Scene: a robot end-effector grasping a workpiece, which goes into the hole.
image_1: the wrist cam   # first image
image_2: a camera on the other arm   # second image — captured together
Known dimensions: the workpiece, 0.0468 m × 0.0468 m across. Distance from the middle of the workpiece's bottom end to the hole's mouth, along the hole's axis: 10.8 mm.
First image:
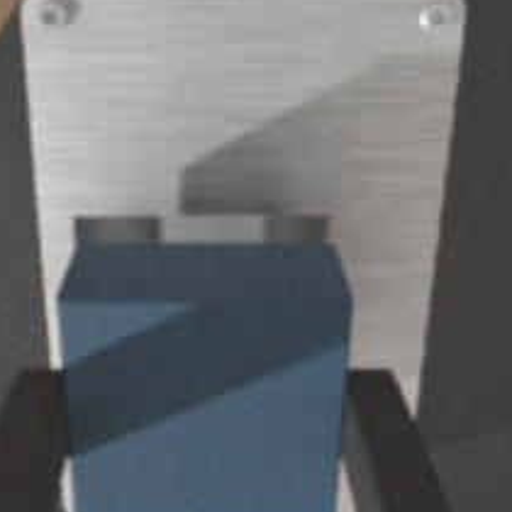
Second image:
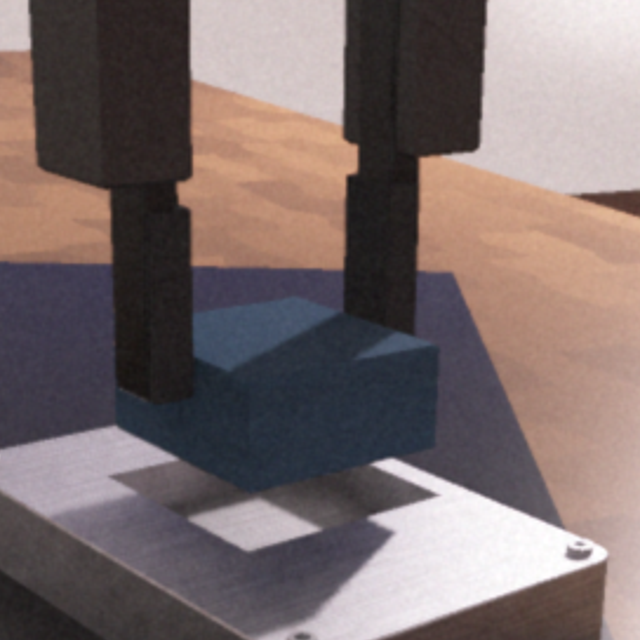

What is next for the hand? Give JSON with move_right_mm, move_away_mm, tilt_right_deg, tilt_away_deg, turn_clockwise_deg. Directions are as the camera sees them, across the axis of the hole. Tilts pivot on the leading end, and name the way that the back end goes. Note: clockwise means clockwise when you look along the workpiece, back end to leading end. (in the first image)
{"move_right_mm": -0.9, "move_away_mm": 1.2, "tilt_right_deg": 0, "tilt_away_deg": 0, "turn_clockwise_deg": 0}
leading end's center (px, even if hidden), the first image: (205, 351)
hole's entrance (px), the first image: (201, 328)
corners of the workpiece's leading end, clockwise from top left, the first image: (81, 244), (330, 244), (316, 447), (94, 446)
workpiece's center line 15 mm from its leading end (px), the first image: (204, 397)
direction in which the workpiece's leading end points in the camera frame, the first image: [0.01, -0.38, 0.92]
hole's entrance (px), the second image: (274, 485)
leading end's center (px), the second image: (275, 439)
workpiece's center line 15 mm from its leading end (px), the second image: (275, 369)
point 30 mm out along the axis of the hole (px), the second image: (275, 347)
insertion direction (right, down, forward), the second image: [-0.05, 0.93, 0.37]
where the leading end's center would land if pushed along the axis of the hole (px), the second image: (274, 488)
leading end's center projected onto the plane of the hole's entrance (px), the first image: (205, 323)
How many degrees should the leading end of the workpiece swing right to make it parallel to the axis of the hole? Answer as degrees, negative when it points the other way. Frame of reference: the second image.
0.3
